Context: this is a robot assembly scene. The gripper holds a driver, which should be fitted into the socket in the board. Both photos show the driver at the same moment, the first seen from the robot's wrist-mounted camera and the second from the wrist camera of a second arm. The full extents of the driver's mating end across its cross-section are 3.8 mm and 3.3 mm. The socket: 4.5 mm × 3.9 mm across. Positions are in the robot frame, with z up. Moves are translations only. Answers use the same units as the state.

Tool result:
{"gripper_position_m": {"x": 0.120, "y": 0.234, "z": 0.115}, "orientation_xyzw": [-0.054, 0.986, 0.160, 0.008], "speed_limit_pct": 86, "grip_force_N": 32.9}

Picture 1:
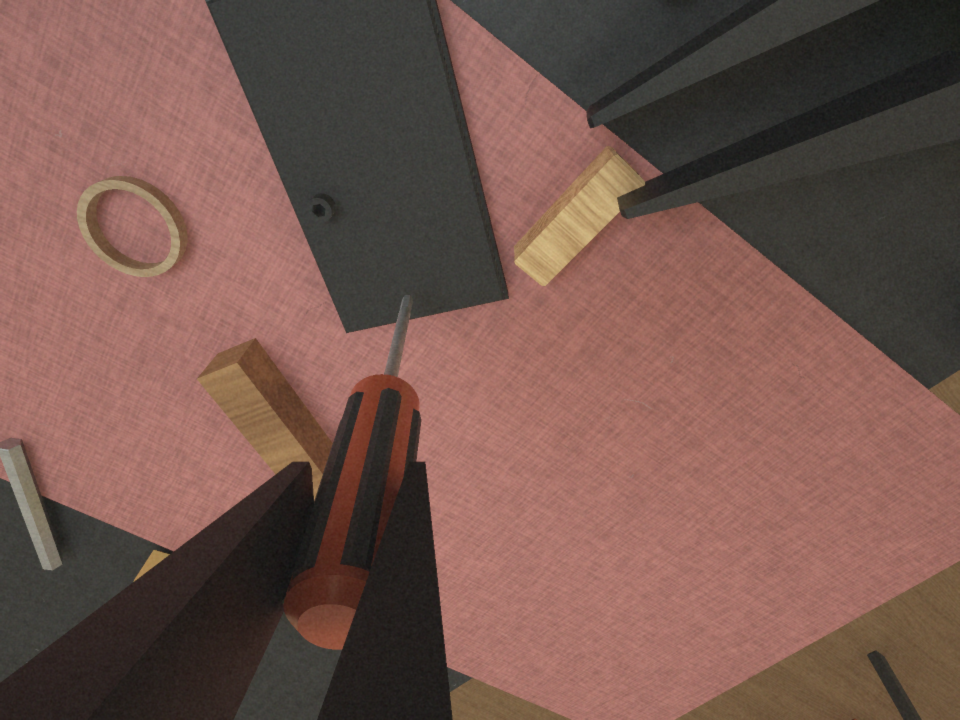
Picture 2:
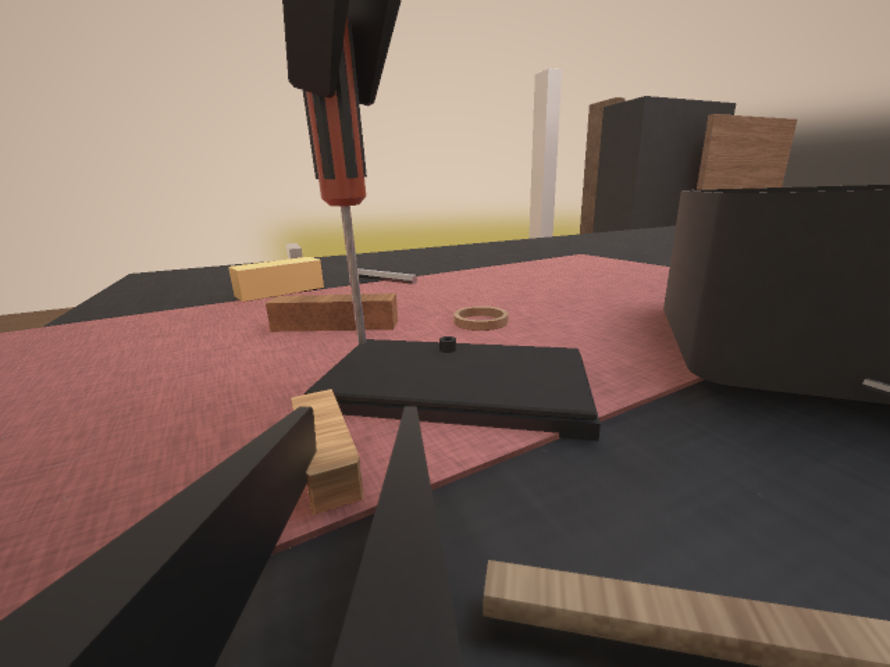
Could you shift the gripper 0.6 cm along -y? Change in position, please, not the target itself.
{"x": 0.000, "y": -0.006, "z": 0.000}
